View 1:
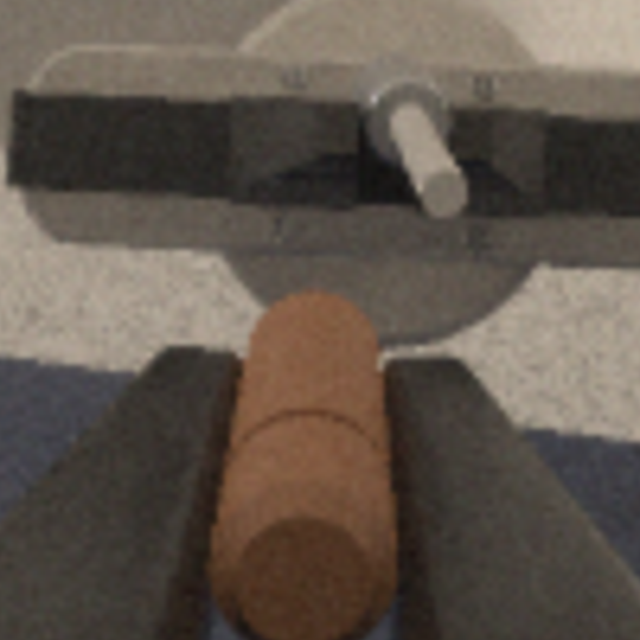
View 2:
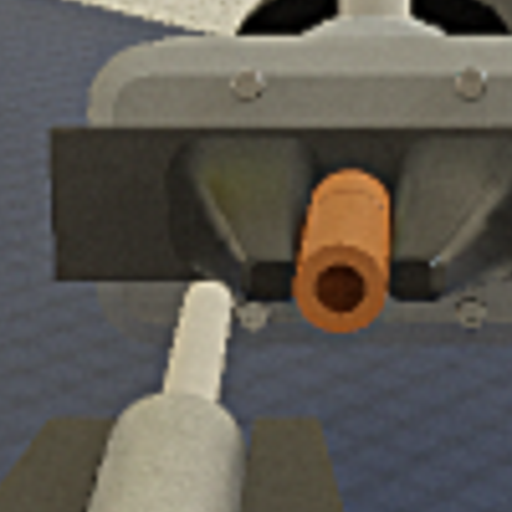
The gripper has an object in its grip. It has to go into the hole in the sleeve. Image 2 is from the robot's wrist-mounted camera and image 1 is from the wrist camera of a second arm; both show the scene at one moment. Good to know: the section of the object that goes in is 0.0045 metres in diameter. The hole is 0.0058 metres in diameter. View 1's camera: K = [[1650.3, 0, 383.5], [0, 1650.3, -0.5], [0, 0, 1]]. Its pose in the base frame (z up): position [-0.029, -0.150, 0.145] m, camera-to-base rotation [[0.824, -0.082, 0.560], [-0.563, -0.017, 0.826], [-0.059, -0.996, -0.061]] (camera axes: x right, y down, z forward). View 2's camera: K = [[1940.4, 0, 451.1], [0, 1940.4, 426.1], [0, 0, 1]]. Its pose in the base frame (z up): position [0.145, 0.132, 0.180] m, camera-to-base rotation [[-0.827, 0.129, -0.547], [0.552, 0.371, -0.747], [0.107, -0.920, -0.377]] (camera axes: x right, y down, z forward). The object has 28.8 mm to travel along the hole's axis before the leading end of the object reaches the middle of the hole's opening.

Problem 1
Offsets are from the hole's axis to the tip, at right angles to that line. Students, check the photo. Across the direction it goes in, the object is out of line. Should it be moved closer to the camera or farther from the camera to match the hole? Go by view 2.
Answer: Farther
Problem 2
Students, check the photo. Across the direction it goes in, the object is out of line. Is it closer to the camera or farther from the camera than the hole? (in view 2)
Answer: Closer
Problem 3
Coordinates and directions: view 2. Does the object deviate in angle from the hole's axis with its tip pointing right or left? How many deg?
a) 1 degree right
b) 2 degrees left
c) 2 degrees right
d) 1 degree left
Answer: b
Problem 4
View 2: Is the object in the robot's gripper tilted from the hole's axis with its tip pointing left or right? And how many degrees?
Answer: left, 2 degrees
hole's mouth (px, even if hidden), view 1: [313, 356]
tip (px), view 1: [444, 193]
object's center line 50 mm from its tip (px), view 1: [402, 110]
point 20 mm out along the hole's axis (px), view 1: [316, 285]
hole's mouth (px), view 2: [340, 288]
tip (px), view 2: [208, 303]
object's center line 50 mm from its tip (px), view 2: [167, 506]
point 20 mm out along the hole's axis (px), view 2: [333, 342]
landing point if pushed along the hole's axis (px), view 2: [234, 229]
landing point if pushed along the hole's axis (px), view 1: [469, 275]
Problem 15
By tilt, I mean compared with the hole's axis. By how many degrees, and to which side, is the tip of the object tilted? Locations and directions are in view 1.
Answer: 2° to the right
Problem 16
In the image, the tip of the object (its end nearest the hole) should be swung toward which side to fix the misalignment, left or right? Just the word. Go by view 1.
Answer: left
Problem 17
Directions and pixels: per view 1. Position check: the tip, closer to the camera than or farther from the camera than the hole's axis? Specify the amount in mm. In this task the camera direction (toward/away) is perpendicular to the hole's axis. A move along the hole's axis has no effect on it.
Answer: closer, 5.0 mm
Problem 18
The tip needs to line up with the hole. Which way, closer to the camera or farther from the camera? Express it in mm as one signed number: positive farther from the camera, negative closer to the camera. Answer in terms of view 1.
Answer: 5.0
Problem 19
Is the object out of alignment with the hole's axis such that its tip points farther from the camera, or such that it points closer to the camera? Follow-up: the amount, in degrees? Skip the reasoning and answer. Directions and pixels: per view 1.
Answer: 0 degrees
